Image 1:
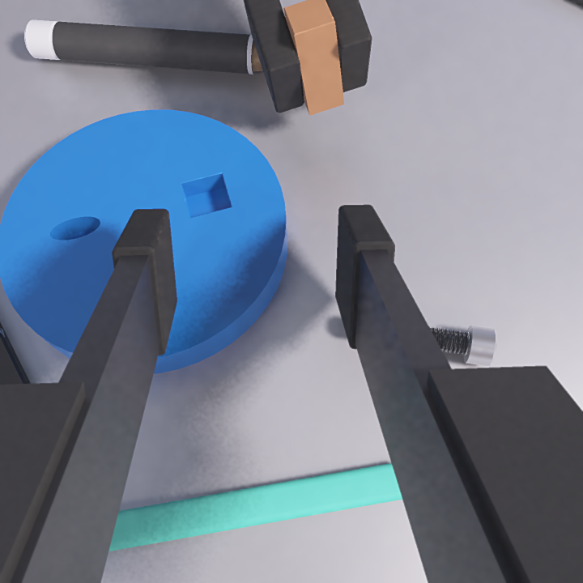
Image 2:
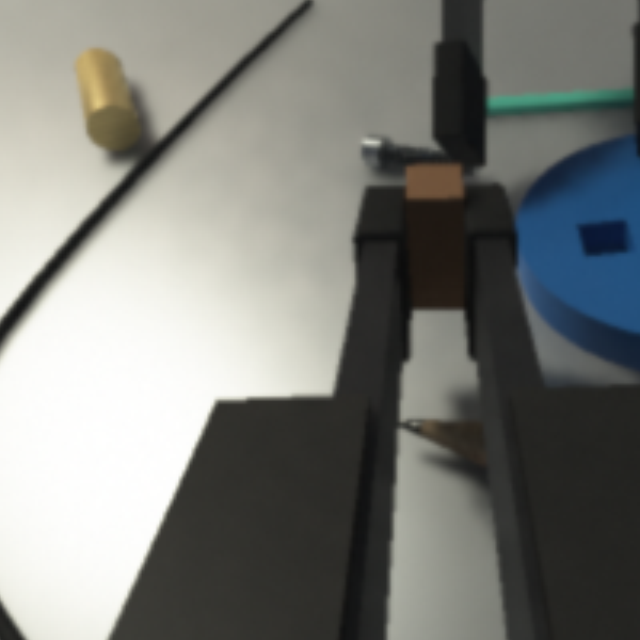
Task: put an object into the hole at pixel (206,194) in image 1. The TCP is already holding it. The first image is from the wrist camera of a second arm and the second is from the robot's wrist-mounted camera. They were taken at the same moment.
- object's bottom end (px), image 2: (437, 293)
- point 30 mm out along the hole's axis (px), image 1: (183, 118)
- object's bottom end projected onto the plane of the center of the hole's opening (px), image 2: (441, 312)
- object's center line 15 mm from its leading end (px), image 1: (315, 55)
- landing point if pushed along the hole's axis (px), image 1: (321, 111)
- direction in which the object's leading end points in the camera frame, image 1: [0.16, 0.42, 0.89]
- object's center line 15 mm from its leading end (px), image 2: (436, 235)
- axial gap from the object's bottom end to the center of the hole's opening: 5.3 mm
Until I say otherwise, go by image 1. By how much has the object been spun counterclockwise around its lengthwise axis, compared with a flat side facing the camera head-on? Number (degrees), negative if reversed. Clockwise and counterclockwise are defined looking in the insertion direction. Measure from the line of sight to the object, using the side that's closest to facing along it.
9
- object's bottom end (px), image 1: (321, 97)
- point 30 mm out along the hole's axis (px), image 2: (609, 116)
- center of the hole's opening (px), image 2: (606, 237)
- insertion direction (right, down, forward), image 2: [0.09, 0.73, 0.67]
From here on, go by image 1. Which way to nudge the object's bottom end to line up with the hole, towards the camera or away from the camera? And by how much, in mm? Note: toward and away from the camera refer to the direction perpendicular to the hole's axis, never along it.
23.4 mm towards
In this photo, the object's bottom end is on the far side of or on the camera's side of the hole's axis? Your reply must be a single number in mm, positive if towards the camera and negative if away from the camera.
-23.4
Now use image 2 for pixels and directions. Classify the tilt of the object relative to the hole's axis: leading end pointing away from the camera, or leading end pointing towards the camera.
away
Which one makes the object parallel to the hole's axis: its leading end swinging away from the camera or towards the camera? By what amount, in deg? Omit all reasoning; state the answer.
2 deg towards
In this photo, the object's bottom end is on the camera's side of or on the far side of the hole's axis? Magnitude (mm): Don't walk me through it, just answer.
20.3 mm to the camera's side
